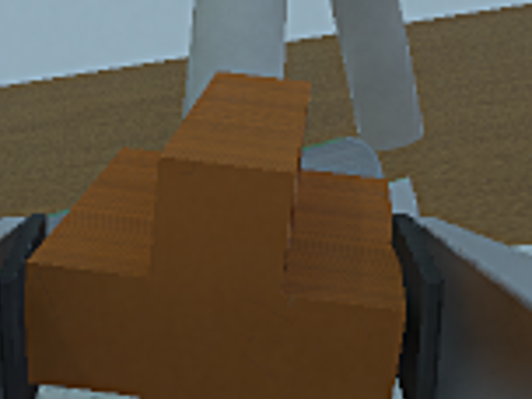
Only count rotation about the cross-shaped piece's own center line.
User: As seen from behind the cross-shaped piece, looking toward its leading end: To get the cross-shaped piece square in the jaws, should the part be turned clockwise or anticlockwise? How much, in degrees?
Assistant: anticlockwise, 6 degrees
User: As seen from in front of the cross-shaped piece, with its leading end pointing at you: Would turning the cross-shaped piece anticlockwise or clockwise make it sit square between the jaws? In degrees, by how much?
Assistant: clockwise, 6 degrees
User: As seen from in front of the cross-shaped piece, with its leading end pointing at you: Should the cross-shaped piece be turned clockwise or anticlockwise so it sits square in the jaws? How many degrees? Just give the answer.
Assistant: clockwise, 6 degrees
